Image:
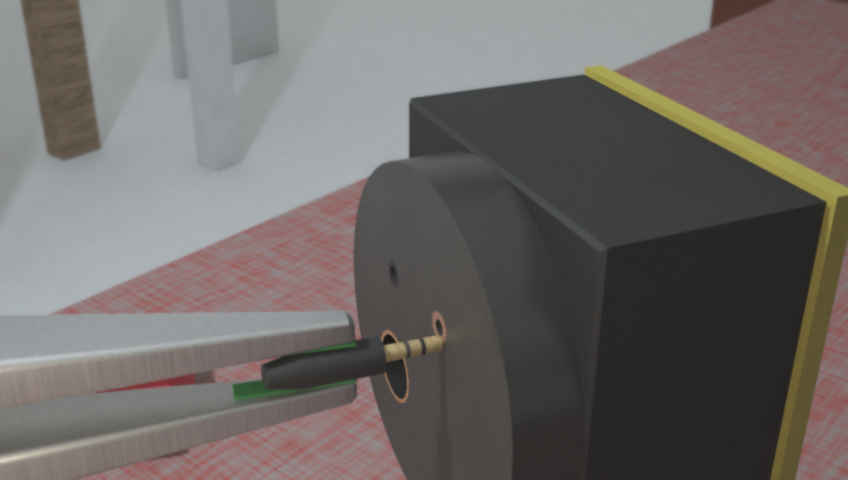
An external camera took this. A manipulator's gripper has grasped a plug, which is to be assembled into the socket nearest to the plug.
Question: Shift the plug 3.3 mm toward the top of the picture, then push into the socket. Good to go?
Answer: Not yet. Tilt the plug's tail end 2.1 deg toward the bottom of the picture, pivoting on its tip. Then make that move, and slide it straight in.
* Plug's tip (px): (441, 342)
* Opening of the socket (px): (439, 327)
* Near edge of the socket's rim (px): (442, 326)
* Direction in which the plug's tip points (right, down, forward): [0.92, -0.14, 0.37]

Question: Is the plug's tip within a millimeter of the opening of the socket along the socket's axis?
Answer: Yes
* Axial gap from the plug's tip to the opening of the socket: 0.2 mm
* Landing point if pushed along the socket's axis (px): (442, 342)
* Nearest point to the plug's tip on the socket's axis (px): (438, 327)
